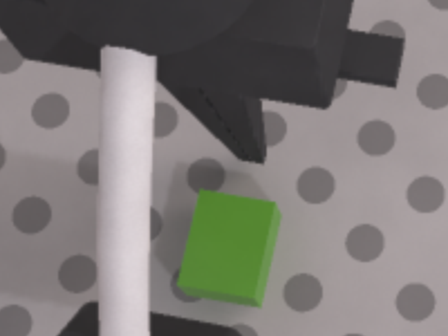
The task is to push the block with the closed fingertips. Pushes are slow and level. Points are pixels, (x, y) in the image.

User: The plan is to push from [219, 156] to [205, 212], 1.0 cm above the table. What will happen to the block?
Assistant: It slides, and turns counterclockwise by about 10° (seen from above).
